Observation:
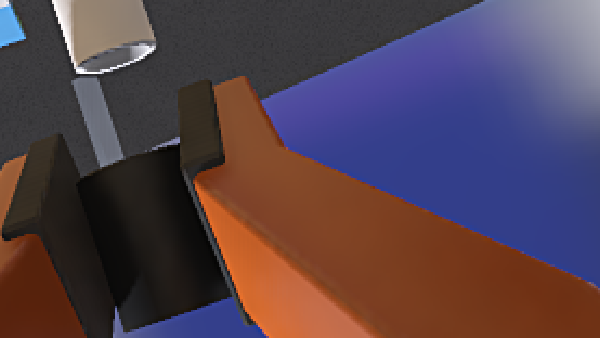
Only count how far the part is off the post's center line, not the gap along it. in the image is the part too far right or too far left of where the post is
too far left

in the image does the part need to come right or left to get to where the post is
right

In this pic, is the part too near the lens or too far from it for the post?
Too near
